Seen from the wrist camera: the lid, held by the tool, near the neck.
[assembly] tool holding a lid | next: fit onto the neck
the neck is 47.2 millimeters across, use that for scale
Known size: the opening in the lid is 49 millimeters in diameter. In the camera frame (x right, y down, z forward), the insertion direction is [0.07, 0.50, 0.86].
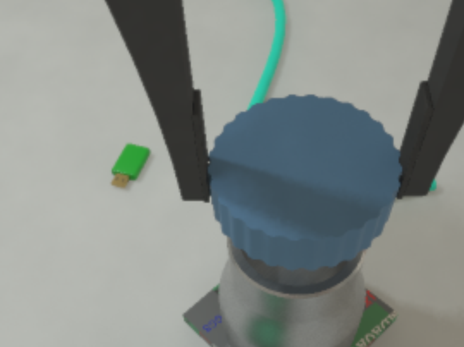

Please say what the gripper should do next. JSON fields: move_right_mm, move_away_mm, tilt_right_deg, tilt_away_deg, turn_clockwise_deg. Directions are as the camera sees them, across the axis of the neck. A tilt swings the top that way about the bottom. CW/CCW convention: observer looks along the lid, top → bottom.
{"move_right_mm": 0.1, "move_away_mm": 0.0, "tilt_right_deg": 0, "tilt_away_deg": 0, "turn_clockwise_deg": 0}
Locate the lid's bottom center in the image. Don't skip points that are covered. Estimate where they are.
(300, 194)
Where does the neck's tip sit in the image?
(296, 236)
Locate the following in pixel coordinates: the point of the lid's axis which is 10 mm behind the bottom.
(302, 172)
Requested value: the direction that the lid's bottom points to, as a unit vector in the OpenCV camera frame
[0.07, 0.50, 0.86]
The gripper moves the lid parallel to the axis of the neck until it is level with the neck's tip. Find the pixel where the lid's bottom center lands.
(296, 236)
